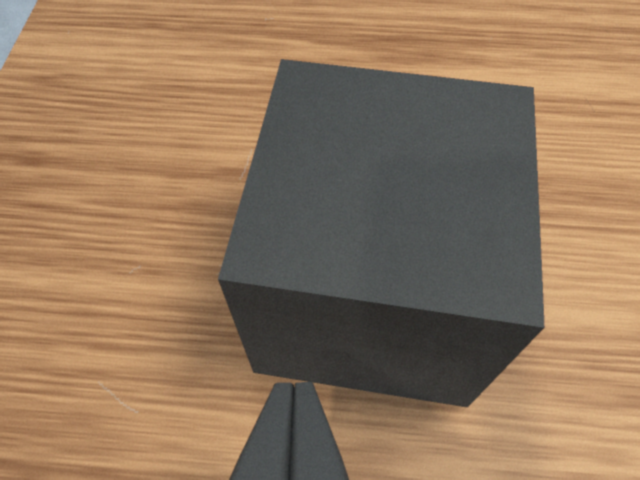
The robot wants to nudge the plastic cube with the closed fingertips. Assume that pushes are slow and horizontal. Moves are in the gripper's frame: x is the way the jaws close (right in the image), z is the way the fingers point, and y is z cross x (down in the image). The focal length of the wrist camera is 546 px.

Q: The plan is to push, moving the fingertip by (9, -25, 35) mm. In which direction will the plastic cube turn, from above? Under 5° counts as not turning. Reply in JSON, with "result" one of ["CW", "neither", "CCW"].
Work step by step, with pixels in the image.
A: The push goes from (295, 412) to (334, 218).
In the image, it goes mostly up.
The center of mass is at (379, 243). Projected to the push's height, it's at (388, 196).
The push's line passes left of the center of mass.
Pushing up, left of the center of mass, turns it clockwise.
Answer: {"result": "CW"}

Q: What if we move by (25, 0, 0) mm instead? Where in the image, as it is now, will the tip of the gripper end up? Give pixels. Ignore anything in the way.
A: (427, 410)

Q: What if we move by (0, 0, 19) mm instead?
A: (298, 350)

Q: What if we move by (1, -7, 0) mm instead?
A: (302, 381)

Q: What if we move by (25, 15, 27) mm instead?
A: (401, 378)

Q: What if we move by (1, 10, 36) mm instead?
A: (306, 343)
